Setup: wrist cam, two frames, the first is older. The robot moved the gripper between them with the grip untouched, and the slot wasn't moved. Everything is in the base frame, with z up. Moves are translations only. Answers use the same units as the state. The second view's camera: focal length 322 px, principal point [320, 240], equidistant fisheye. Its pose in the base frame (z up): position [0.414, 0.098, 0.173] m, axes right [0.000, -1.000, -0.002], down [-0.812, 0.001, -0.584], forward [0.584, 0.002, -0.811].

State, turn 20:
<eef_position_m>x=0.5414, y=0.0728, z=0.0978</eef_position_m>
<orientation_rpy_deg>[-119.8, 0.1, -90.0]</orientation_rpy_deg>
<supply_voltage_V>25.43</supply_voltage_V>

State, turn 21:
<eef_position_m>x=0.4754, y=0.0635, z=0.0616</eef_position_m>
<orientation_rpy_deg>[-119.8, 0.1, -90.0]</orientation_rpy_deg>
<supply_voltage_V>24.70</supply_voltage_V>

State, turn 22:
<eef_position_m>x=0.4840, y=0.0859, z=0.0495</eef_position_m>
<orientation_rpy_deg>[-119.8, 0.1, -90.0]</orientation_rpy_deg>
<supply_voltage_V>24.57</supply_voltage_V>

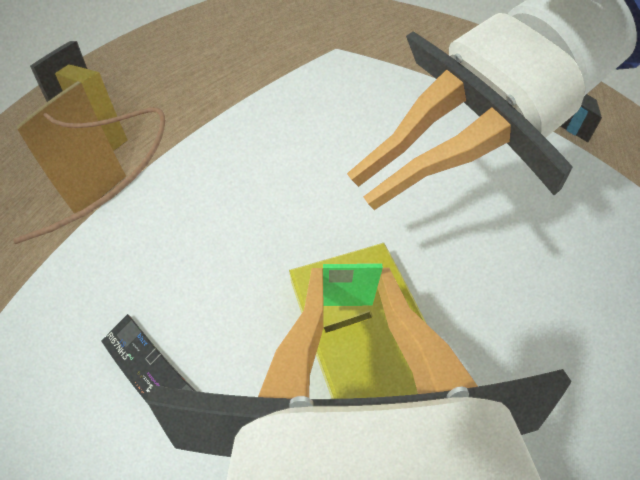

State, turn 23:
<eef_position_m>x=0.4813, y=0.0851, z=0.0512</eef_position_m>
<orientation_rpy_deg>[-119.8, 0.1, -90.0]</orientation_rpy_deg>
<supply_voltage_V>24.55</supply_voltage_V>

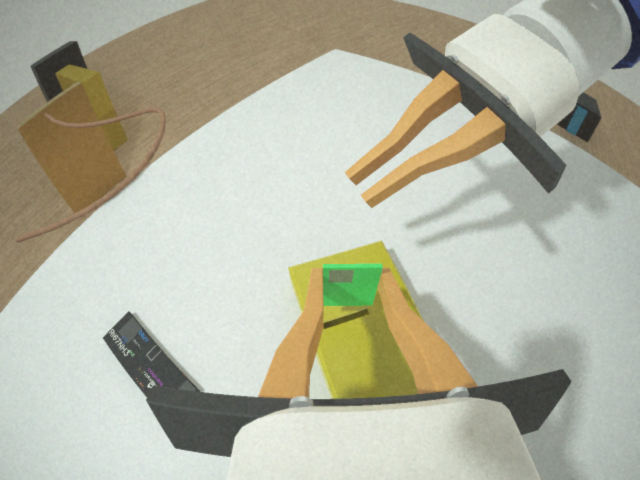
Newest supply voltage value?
24.55 V

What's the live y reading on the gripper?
0.0851

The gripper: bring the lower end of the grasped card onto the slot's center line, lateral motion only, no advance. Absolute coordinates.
x=0.4798, y=0.0848, z=0.0512
